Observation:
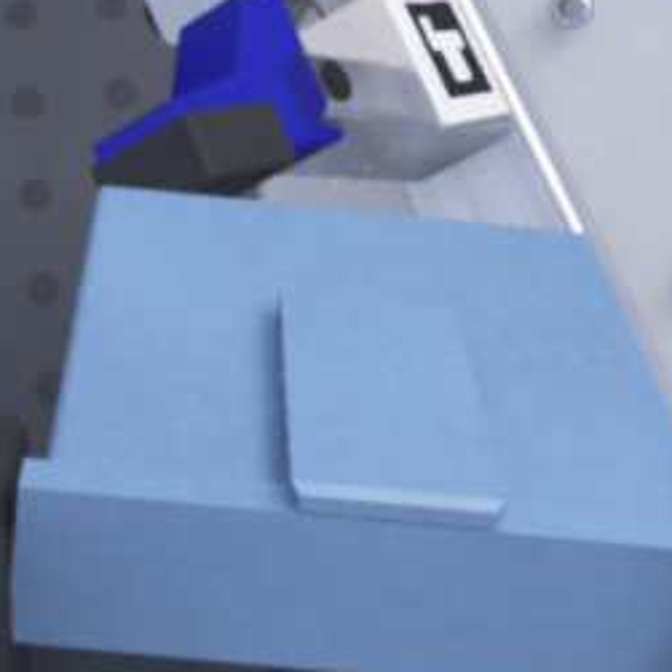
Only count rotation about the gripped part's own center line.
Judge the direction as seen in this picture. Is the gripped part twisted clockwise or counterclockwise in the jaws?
Clockwise
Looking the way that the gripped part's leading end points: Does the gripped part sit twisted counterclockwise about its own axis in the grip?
No
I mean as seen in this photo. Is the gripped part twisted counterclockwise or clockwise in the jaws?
Clockwise
